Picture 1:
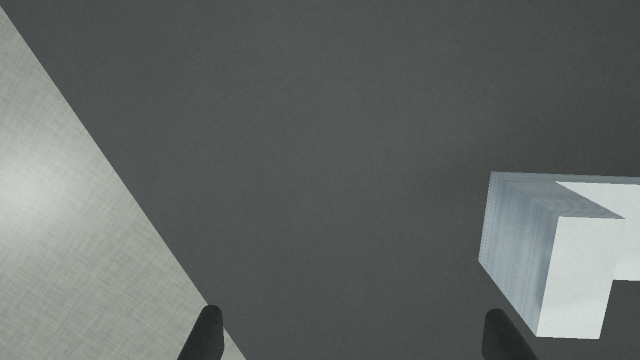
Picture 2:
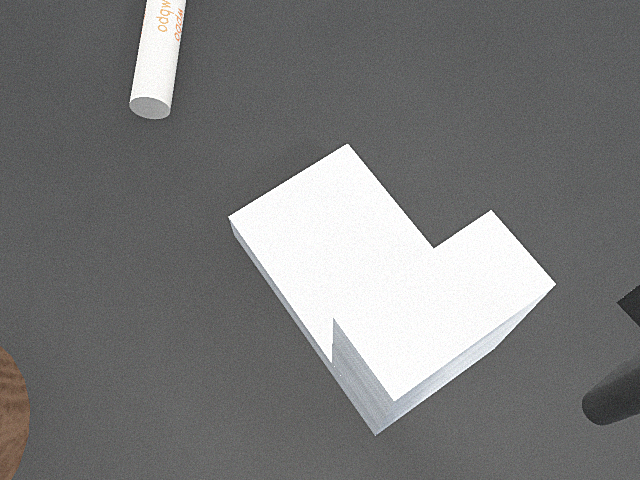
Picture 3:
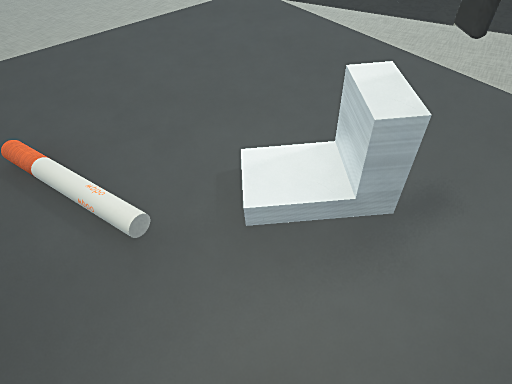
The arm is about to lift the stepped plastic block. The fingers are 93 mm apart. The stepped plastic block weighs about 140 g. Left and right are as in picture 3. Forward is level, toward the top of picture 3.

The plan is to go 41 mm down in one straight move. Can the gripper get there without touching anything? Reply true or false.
true
